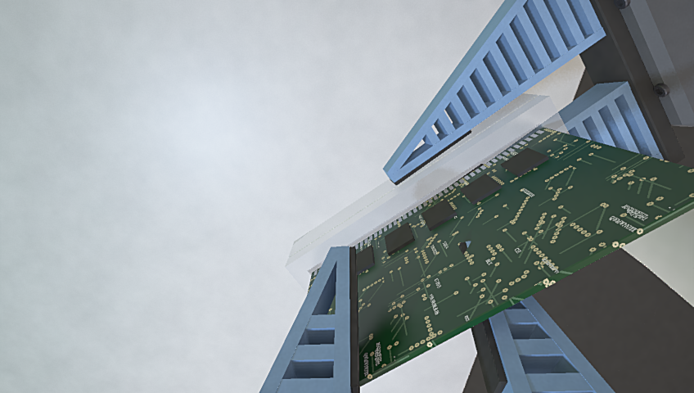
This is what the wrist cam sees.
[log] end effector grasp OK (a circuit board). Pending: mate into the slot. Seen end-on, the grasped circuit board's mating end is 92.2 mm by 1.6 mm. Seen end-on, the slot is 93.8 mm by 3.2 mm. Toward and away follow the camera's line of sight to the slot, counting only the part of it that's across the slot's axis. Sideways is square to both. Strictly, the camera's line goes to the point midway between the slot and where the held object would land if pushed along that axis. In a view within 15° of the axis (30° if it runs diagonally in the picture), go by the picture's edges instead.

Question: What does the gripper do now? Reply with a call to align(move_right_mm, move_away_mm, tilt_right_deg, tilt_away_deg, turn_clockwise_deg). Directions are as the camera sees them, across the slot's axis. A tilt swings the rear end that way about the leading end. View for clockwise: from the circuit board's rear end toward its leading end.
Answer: align(-0.5, -0.1, 0, 0, 0)
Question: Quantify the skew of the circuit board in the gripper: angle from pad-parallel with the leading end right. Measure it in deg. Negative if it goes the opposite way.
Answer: -0.4
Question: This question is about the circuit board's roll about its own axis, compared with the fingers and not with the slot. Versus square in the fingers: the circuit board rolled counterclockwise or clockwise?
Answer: Counterclockwise
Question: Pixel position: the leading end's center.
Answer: (420, 206)
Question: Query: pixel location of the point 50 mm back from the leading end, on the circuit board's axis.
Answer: (457, 281)
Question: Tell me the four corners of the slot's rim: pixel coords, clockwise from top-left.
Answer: (309, 269), (537, 125), (542, 133), (315, 275)
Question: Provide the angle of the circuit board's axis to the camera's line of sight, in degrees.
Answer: 21.3°
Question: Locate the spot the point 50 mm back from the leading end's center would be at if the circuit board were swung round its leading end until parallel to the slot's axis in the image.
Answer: (459, 280)
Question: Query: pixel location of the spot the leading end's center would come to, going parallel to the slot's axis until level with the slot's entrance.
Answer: (419, 205)
